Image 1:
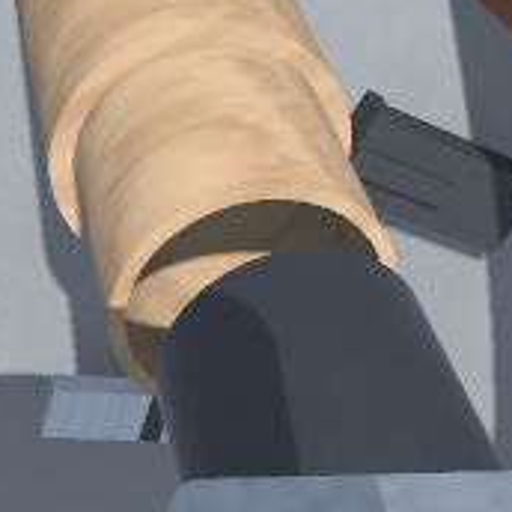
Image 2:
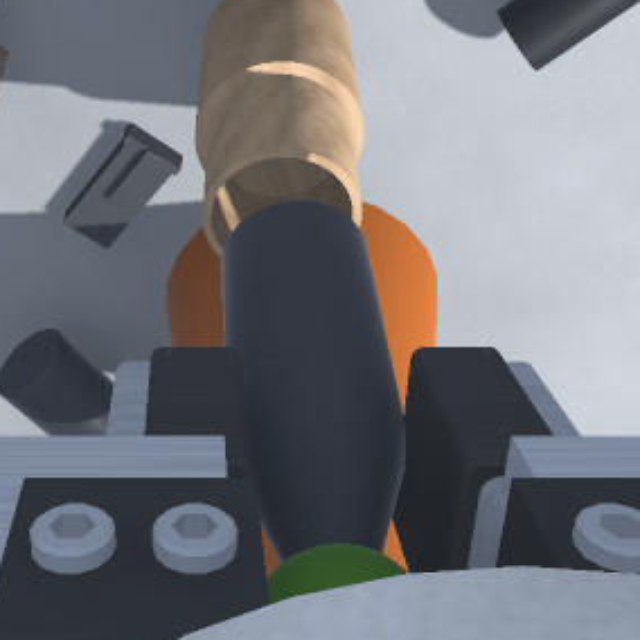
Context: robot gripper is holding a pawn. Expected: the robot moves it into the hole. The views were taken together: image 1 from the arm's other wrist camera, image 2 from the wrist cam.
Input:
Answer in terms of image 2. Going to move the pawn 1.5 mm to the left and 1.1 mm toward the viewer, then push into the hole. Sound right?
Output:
No. Swing the pawn's tail end 3 deg to the left, pivoting on its leading end. Then make that move, and guide it straight in.
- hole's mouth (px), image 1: [257, 306]
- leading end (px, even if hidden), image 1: [292, 357]
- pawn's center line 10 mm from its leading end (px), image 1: [328, 451]
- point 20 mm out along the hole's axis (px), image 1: [324, 497]
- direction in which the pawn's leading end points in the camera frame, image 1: [-0.30, -0.56, 0.77]
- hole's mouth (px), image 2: [281, 218]
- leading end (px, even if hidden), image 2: [293, 258]
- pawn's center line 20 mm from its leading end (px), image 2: [306, 361]
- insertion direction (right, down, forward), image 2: [0.05, -0.69, 0.72]
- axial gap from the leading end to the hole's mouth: 8.0 mm
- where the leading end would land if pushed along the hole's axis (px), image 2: [292, 223]
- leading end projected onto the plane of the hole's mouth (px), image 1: [267, 288]
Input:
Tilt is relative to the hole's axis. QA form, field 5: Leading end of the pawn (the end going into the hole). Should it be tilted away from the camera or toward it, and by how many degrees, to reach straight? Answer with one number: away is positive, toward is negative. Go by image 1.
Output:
-3°
